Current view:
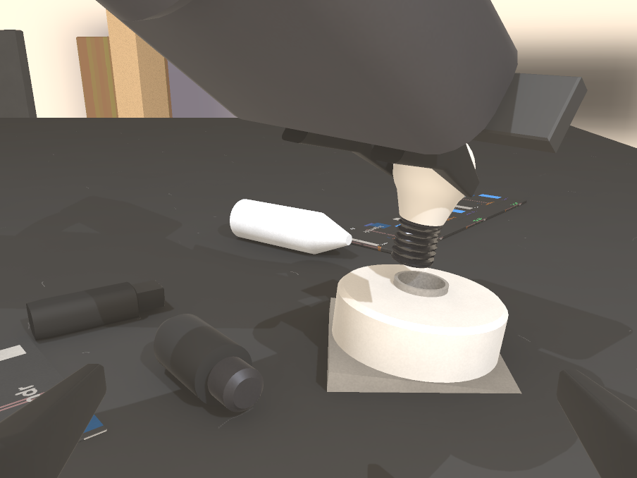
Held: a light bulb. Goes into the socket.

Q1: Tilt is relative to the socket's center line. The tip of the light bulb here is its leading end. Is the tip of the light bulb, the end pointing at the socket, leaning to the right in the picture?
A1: No
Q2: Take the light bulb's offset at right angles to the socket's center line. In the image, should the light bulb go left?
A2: No
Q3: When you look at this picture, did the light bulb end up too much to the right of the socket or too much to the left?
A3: left
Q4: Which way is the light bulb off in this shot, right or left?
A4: It's off to the left.
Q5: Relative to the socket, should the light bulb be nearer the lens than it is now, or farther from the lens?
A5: Nearer
